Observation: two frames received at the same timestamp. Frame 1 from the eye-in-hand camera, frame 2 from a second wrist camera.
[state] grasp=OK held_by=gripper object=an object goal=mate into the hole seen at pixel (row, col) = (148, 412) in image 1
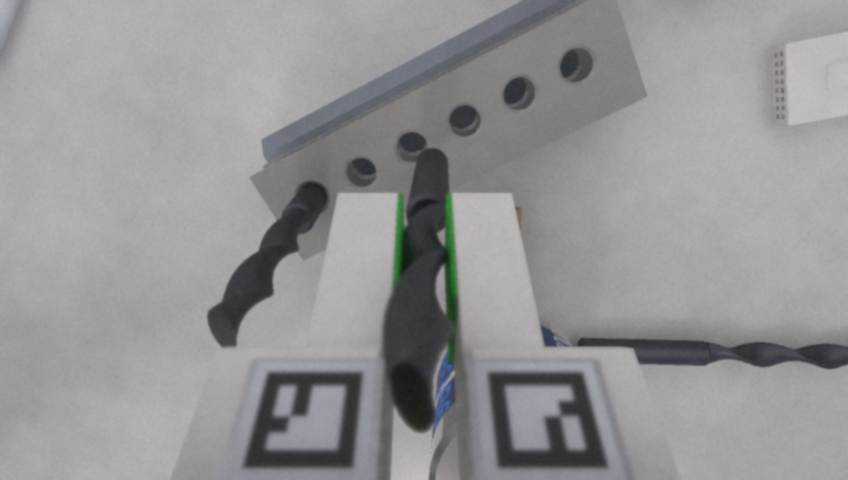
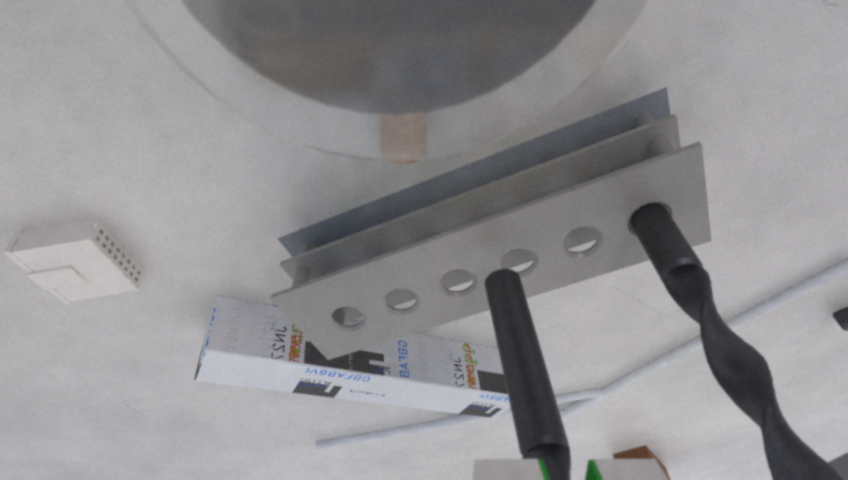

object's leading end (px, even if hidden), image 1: [432, 163]
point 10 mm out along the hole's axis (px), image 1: [411, 154]
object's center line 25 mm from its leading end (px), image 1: [430, 185]
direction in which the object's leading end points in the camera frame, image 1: [0.03, -0.37, 0.93]
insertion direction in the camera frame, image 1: [0.00, -0.38, 0.93]
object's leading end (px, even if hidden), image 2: [501, 279]
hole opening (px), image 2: [517, 263]
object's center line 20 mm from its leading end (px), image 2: [516, 337]
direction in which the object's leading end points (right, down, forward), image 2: [-0.06, -0.64, 0.76]
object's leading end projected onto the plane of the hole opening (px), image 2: [497, 256]
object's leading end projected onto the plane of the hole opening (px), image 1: [431, 156]
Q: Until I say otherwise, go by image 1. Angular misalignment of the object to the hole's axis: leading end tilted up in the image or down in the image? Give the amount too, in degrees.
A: 0°
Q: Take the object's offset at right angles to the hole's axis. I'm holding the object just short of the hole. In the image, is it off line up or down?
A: down
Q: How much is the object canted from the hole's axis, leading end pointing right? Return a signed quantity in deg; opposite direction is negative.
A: 2
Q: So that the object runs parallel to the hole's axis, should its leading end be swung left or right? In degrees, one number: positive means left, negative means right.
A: 2
